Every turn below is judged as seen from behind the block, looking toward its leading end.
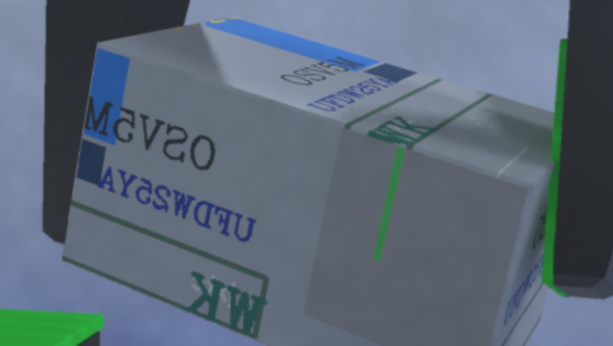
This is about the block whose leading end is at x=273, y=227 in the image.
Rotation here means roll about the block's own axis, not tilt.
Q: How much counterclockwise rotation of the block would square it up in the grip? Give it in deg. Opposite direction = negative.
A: -15
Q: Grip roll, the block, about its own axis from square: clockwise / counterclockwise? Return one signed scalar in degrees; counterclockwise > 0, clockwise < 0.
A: 15
